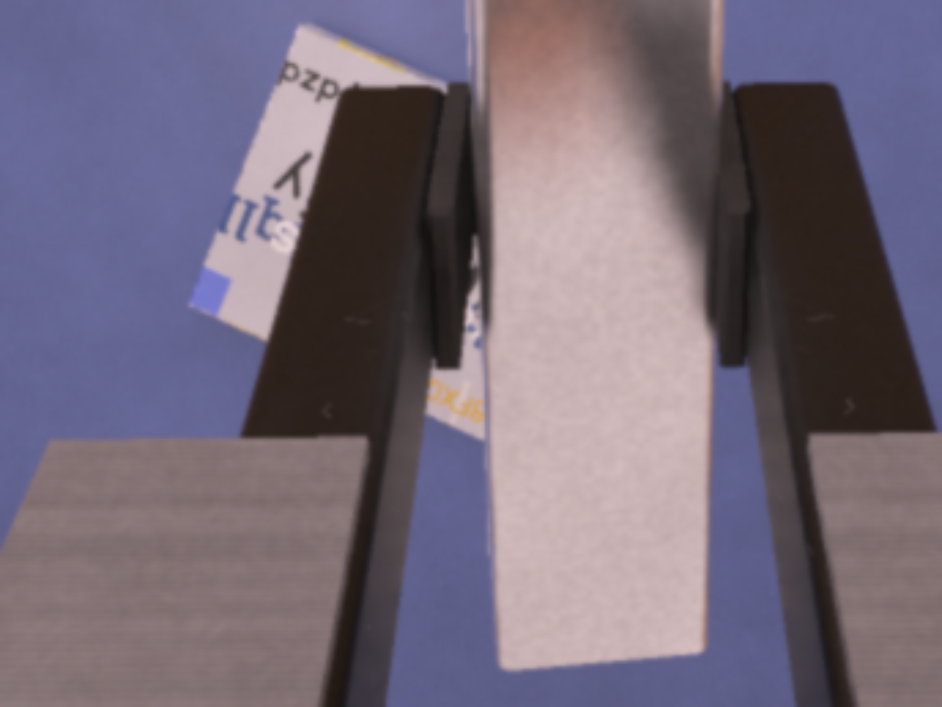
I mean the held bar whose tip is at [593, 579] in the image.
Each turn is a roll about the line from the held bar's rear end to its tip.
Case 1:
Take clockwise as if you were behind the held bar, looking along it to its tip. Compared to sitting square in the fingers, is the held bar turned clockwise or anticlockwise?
anticlockwise
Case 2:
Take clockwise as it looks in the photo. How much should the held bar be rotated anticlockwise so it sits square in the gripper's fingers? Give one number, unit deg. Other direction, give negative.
-6
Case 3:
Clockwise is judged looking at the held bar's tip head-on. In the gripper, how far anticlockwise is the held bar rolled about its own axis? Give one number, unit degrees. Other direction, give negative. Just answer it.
-6
